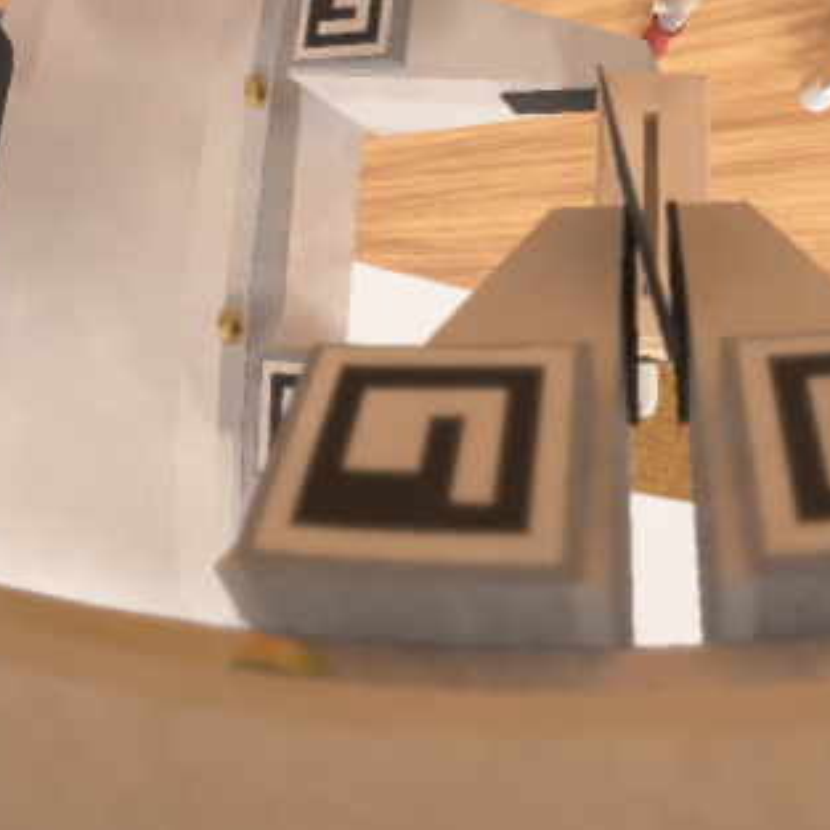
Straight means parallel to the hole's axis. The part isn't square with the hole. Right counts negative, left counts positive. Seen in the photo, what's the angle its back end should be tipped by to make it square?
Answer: 2°
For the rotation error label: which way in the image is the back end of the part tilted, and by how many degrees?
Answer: Right, 2°
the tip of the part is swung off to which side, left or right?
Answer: left
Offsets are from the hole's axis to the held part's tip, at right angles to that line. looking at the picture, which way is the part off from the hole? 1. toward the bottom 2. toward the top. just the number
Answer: 1
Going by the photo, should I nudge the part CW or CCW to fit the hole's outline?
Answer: Nudge it 16° CW.
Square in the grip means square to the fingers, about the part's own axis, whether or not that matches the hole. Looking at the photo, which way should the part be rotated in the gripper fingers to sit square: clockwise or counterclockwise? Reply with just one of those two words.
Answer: clockwise
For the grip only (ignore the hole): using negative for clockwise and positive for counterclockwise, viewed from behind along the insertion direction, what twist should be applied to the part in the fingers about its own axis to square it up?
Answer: -13°
